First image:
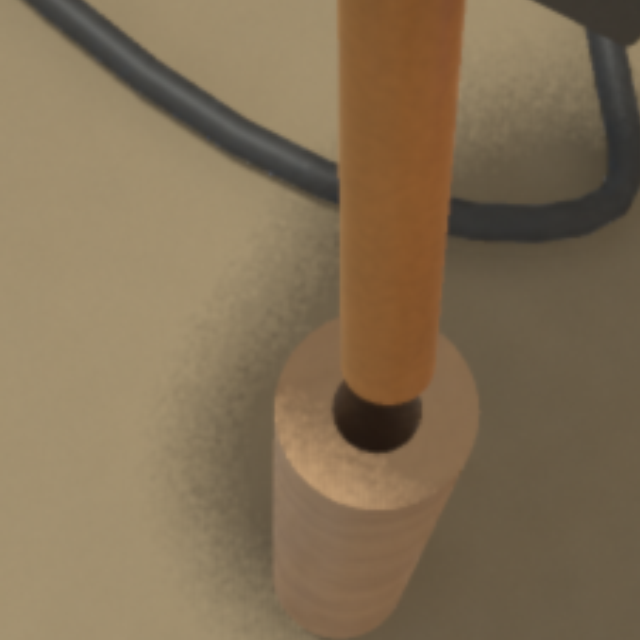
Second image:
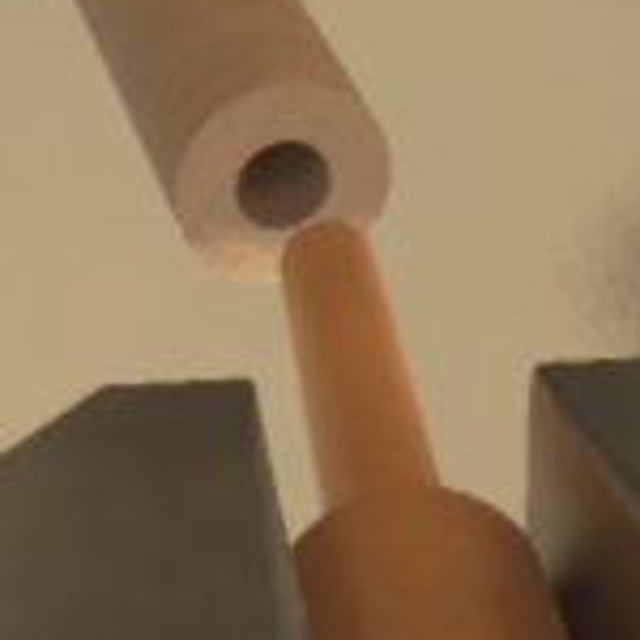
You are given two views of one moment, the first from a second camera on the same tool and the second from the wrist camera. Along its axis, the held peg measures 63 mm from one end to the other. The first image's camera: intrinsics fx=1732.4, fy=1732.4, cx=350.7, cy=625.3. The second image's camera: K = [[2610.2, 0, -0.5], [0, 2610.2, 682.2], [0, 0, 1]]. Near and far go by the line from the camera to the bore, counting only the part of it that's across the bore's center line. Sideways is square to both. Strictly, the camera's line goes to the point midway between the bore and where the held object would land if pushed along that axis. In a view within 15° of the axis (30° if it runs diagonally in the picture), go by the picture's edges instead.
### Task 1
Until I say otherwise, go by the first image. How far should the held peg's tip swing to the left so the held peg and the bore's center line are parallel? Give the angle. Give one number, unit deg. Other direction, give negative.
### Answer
+6

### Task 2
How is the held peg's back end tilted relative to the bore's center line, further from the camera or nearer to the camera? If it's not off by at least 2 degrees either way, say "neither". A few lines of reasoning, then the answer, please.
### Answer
If it were straight, the held peg would be seen about 17° from end-on
It's seen about 32° from end-on
Its back end leans 32 - 17 = 15° further from the camera, so its tip points nearer to the camera
Answer: further

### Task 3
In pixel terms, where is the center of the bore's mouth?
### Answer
[377, 409]

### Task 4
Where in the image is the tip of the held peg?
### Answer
[388, 363]

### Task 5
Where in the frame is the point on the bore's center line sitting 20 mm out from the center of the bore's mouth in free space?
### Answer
[399, 313]

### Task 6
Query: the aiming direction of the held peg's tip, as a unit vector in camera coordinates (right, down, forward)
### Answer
[0.00, 0.39, 0.92]

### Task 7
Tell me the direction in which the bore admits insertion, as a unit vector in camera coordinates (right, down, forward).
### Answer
[-0.05, 0.14, 0.99]

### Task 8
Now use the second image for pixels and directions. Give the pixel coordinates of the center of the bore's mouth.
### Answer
[283, 185]

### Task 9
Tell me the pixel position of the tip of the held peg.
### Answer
[327, 266]

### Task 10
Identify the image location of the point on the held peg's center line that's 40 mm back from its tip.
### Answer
[395, 558]

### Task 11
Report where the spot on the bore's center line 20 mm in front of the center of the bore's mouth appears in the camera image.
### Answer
[372, 352]

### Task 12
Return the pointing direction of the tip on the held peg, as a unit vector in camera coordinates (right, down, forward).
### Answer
[0.04, -0.46, 0.89]

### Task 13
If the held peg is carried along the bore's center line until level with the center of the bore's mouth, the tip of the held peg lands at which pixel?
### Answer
[283, 184]

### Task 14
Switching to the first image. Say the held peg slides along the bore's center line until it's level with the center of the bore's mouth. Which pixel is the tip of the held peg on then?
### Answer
[377, 408]

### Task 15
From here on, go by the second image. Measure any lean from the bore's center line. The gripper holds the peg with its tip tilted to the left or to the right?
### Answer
The tip is tilted to the right.

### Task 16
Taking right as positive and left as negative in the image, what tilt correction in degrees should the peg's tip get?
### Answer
-5°
